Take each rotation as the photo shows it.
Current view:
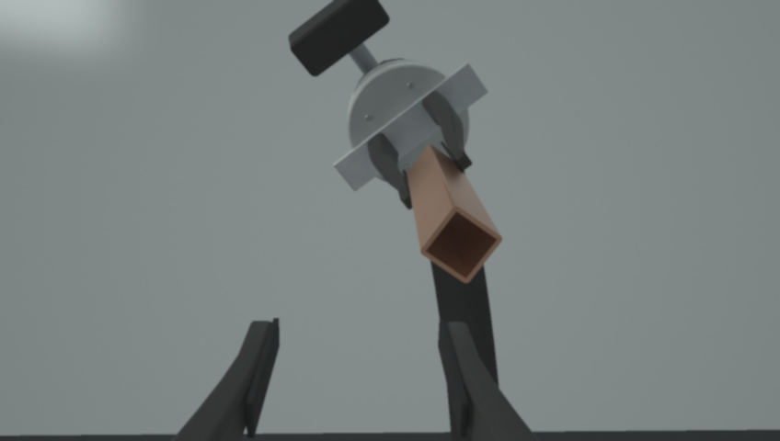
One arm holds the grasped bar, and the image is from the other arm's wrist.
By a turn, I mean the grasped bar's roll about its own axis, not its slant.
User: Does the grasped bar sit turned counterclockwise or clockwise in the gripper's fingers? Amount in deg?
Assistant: Counterclockwise, 18 degrees
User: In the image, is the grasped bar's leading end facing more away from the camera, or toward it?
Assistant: Toward
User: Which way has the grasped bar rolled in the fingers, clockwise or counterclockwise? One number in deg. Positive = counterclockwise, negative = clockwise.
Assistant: 18
